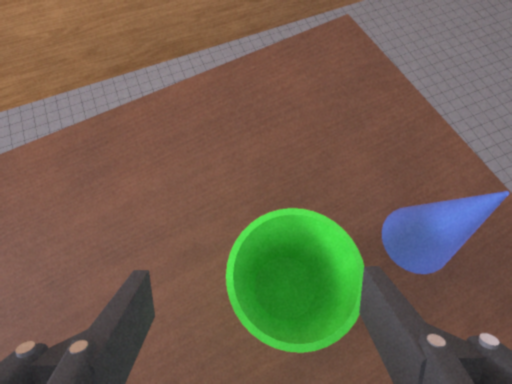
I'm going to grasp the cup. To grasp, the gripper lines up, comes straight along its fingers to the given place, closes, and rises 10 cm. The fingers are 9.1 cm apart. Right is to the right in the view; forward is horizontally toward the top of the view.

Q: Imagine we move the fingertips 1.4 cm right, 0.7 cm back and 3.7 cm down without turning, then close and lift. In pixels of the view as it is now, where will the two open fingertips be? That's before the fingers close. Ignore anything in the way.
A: (198, 312) and (367, 309)

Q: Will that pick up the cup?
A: Yes.
